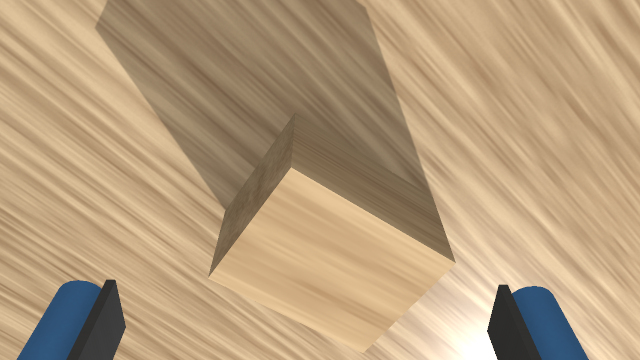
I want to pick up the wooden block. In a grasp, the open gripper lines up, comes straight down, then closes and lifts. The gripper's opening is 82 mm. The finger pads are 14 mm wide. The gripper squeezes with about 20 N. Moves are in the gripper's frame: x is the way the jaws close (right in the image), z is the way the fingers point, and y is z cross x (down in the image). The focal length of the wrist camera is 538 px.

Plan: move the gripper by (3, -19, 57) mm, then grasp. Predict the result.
It slips out as the fingers close.
